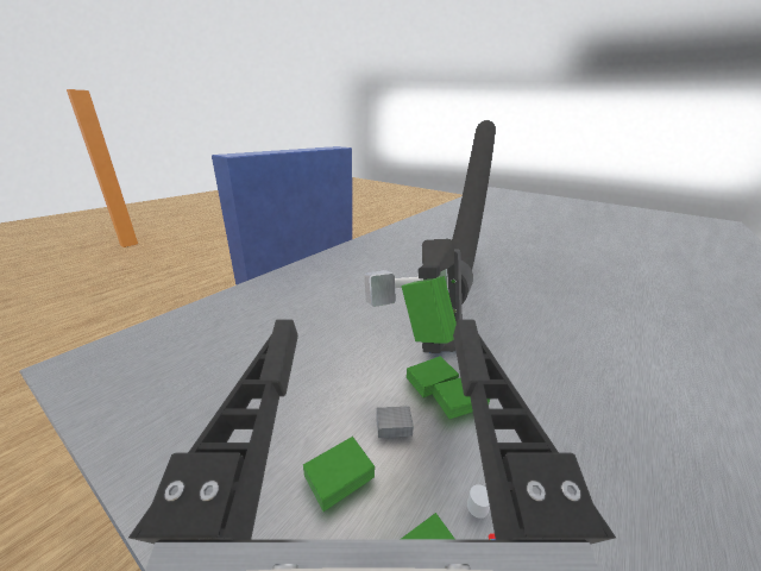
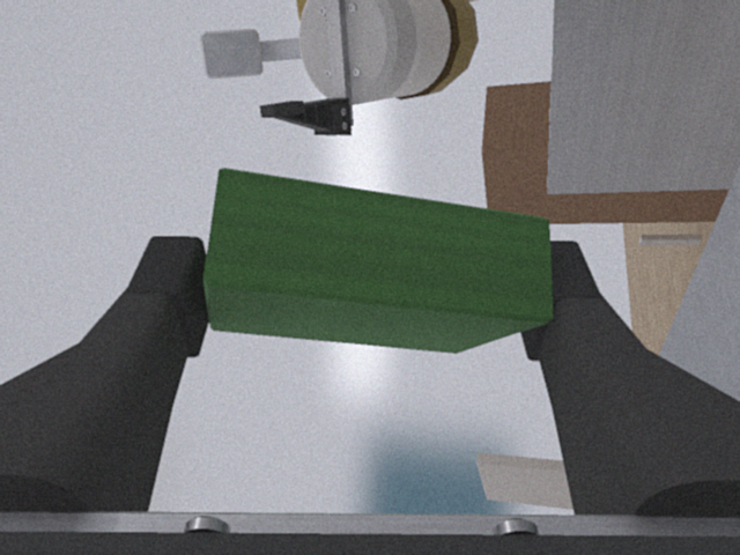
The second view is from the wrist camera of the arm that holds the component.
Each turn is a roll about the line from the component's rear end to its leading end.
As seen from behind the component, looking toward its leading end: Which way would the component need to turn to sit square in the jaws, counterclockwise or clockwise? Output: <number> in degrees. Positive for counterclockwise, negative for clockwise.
13

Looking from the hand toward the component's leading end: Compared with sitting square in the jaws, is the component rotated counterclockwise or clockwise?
Clockwise
